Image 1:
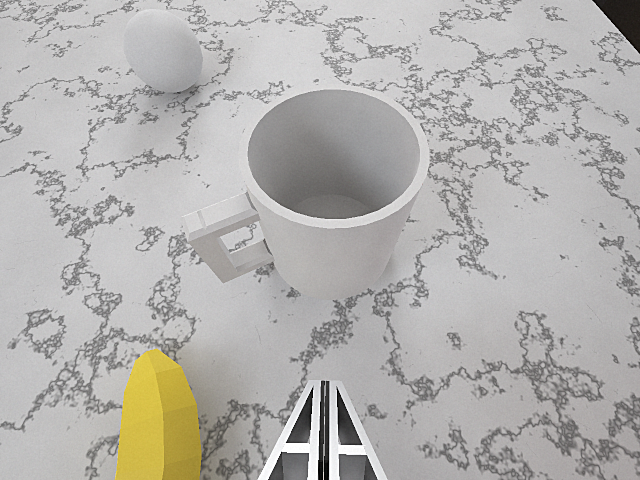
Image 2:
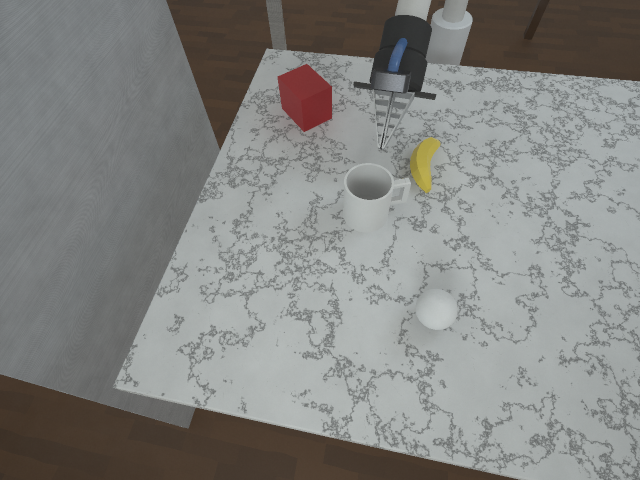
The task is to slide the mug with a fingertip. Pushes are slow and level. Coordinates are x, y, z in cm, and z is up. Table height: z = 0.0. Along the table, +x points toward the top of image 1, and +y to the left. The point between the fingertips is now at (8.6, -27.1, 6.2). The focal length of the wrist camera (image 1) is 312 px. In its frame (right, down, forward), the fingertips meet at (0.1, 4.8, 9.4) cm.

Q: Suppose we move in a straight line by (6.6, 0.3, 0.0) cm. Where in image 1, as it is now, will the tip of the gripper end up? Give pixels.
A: (317, 214)

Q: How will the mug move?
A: It slides along with almost no turn.

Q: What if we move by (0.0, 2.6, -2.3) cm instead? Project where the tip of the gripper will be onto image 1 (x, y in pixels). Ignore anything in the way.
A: (254, 400)

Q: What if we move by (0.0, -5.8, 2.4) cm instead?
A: (574, 399)
